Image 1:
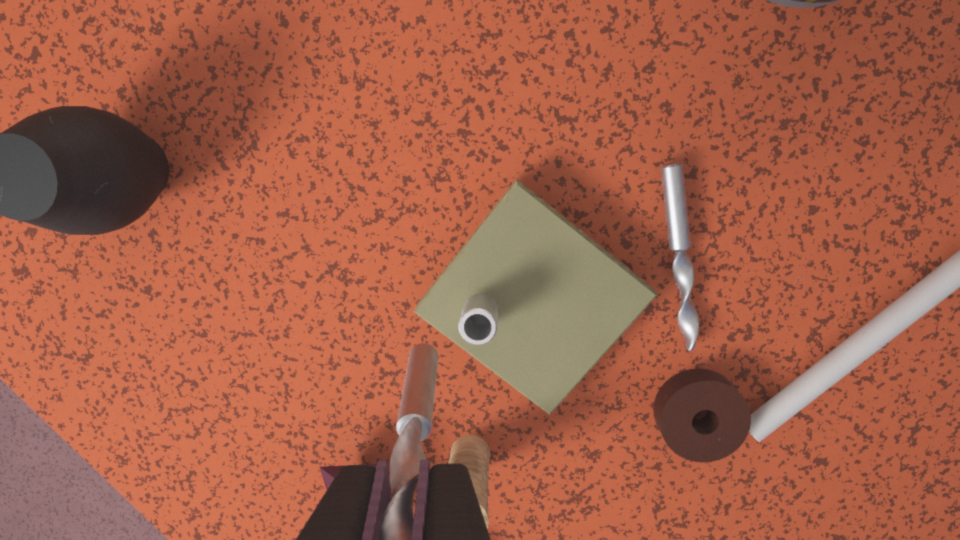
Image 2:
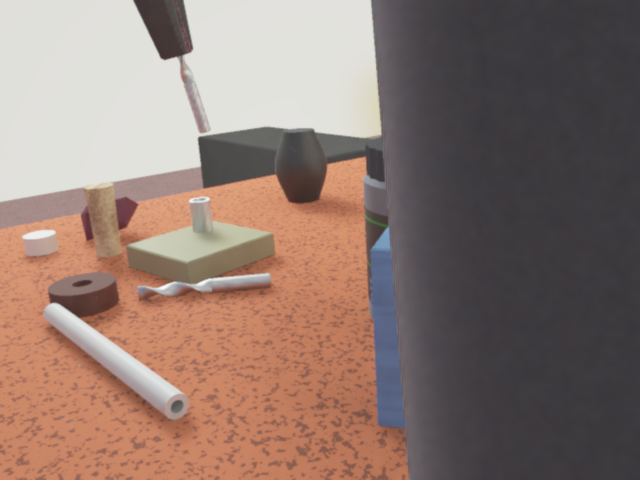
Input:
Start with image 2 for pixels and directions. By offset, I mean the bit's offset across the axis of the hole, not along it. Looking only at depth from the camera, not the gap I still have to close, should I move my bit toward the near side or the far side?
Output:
Toward the near side.
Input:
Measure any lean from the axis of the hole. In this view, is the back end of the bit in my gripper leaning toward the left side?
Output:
Yes
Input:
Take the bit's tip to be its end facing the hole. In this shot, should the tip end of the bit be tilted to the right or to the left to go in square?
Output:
It should be tilted to the left.
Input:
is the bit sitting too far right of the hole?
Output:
yes
